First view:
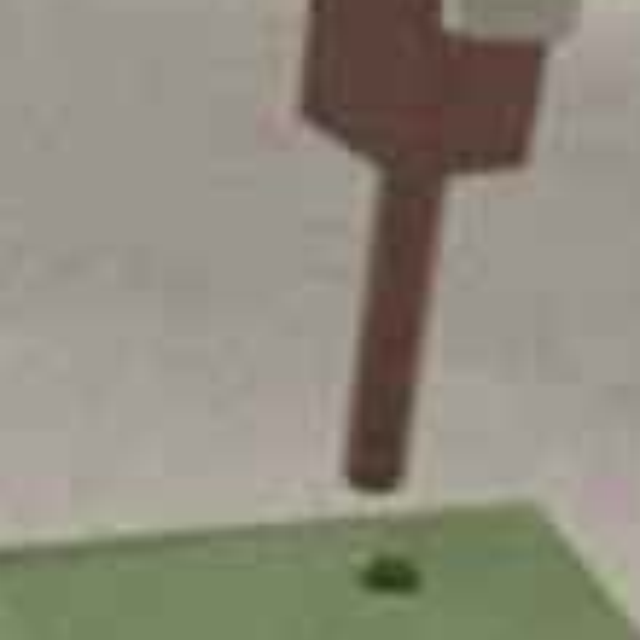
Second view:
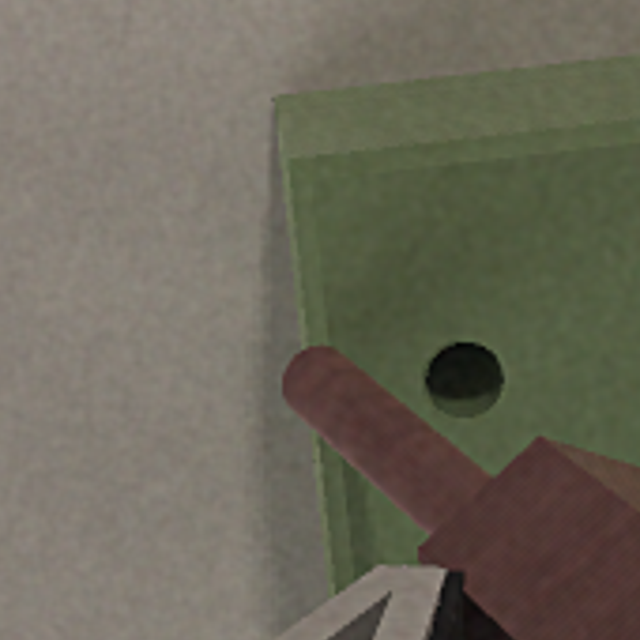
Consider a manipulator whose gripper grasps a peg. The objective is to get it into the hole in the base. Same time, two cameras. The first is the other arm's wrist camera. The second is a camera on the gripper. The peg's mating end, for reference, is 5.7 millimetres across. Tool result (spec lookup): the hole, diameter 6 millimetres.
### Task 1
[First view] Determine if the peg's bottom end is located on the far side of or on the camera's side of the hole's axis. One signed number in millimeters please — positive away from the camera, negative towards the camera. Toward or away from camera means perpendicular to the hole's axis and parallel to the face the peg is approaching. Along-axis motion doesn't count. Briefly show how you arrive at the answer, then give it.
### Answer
The first view: tip at (373, 476), hole at (389, 573)
The second view: tip at (314, 379), hole at (465, 381)
Let g be the gap along the axis, d the offset away from the first view's camera, and s the offset to the right in the first view
s ≈ -2.0 mm
In the first view it looks 8.1 mm out along the axis: 0.87 g + 0.49 d = 8.1
In the second view it looks -10.5 mm across the axis (right is positive): -0.8 d + 0.6 s = -10.5
Solving: g = 2.8 mm, d = 11.6 mm
Answer: 11.6

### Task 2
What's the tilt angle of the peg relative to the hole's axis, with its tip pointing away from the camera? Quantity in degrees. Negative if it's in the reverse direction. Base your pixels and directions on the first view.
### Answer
18
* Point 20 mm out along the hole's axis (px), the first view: (408, 355)
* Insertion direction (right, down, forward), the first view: [-0.17, 0.86, 0.49]
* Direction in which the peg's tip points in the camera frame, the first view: [-0.24, 0.65, 0.72]
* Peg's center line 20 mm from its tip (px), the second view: (420, 470)
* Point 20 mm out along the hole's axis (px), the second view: (497, 463)
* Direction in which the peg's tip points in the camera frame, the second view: [-0.34, -0.15, 0.93]
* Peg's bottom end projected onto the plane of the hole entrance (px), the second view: (312, 369)
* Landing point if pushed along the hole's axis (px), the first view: (370, 505)

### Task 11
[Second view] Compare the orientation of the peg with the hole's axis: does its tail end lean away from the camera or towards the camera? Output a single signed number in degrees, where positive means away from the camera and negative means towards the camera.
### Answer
8

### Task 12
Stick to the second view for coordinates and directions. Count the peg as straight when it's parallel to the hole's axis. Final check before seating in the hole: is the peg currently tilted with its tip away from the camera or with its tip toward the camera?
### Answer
It is tilted with its tip 8° toward the camera.
